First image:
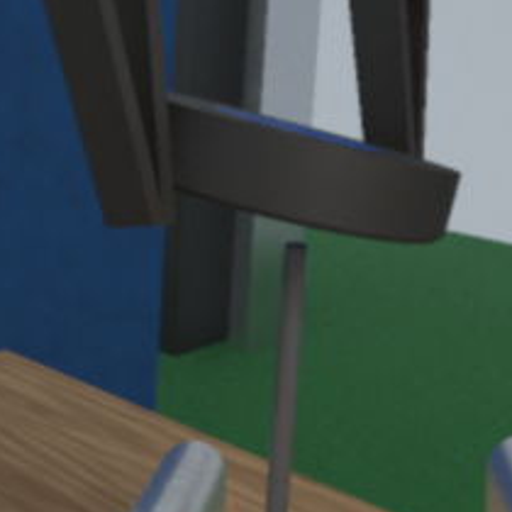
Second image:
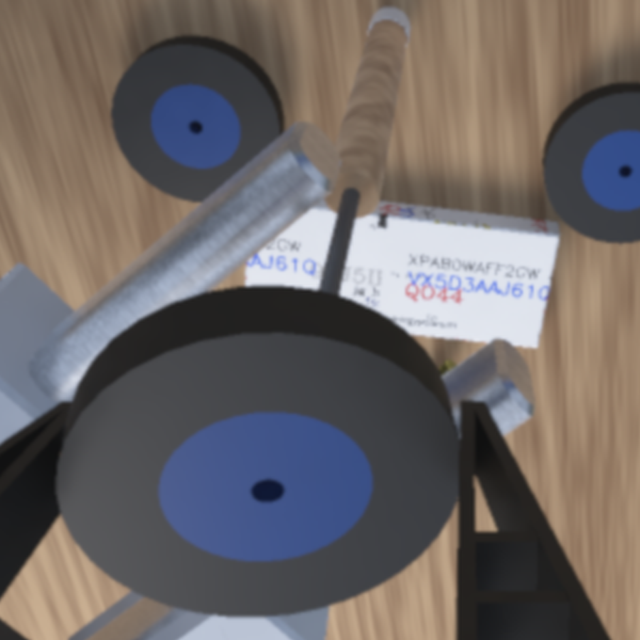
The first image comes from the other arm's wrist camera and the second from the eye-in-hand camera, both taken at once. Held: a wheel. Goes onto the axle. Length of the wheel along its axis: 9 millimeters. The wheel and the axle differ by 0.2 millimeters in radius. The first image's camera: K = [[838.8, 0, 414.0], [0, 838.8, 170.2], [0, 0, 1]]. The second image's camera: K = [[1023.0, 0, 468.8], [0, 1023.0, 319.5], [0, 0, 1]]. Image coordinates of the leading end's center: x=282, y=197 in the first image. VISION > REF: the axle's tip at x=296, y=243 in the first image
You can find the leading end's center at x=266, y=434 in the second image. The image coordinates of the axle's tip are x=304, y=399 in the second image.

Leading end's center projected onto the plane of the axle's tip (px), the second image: x=275, y=400
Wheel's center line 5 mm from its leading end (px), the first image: x=292, y=159
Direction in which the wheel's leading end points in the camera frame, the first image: [-0.26, 0.96, 0.05]
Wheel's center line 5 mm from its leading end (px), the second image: x=267, y=464
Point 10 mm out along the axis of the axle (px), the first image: x=301, y=168
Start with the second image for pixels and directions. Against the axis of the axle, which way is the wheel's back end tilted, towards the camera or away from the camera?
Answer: Away
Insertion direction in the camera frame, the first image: [-0.09, 0.99, 0.14]
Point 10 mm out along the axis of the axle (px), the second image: x=291, y=452
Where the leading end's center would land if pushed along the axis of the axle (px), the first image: x=278, y=246
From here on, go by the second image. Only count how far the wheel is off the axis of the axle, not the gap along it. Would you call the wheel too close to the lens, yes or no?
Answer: No
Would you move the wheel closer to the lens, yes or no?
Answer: Yes
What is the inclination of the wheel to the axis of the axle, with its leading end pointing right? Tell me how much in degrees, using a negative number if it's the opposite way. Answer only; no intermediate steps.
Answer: -11
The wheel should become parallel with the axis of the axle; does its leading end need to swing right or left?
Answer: Right
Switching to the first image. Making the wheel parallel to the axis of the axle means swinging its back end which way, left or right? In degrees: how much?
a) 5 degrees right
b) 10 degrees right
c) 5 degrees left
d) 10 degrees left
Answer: d
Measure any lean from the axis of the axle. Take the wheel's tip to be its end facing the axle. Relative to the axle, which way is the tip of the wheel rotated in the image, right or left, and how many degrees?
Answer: Left, 10 degrees
